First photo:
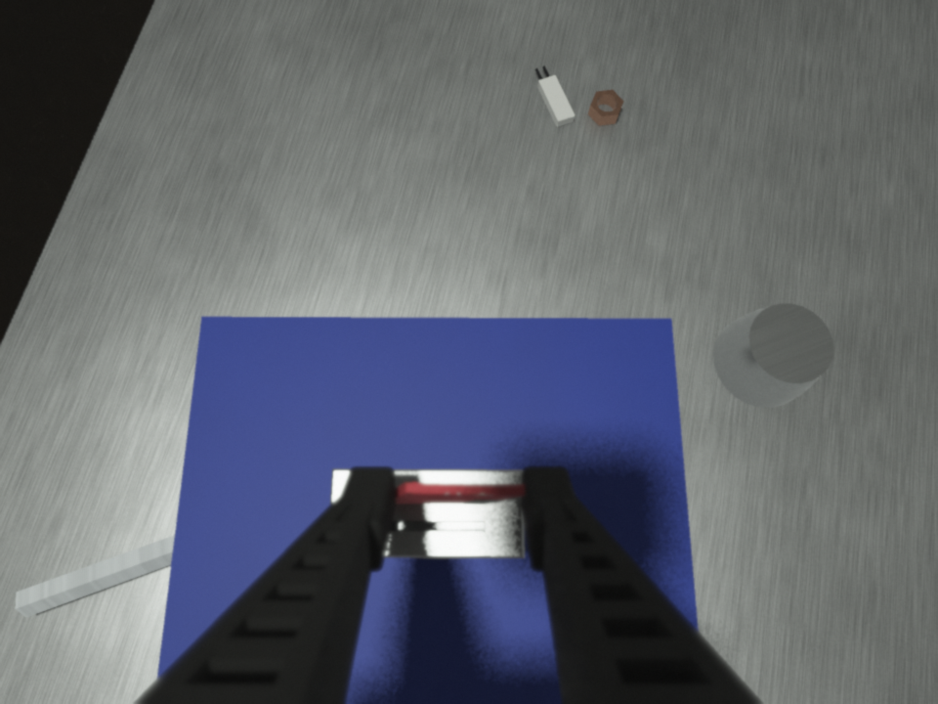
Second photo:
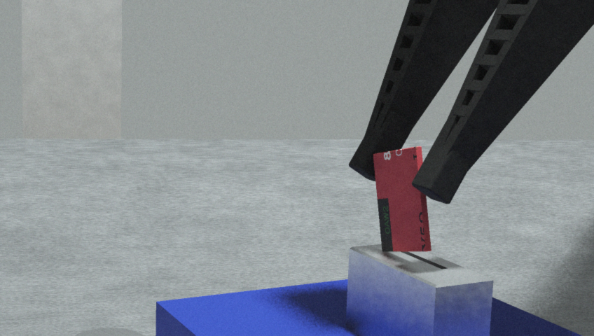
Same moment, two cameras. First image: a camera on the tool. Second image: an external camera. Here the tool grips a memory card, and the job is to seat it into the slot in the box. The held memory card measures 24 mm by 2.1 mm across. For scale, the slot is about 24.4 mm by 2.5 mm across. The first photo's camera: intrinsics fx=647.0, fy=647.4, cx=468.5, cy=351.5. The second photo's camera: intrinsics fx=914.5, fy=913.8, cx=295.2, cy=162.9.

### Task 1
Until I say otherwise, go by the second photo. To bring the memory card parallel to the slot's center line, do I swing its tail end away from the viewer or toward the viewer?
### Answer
Toward
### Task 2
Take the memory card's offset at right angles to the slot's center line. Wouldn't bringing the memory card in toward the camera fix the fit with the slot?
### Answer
No
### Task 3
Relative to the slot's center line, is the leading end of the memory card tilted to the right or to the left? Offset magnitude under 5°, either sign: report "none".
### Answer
Right
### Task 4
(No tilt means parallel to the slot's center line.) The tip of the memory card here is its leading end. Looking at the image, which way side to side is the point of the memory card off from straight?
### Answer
Right
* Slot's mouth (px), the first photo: (435, 526)
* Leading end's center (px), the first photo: (435, 499)
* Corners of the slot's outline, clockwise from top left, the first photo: (385, 520), (485, 521), (485, 531), (384, 531)
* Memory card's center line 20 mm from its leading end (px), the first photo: (453, 493)
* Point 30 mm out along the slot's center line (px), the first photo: (427, 524)
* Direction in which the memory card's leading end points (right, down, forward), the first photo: [-0.24, 0.28, 0.93]
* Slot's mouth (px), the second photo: (421, 259)
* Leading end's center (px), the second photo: (405, 251)
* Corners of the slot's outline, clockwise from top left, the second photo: (396, 250), (403, 249), (448, 268), (441, 269)
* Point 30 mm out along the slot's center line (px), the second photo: (427, 165)
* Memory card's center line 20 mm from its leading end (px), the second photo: (399, 188)
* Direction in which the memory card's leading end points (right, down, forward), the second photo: [0.09, 0.99, -0.05]
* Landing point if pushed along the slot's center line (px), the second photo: (405, 260)
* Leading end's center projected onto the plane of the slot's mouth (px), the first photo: (436, 500)
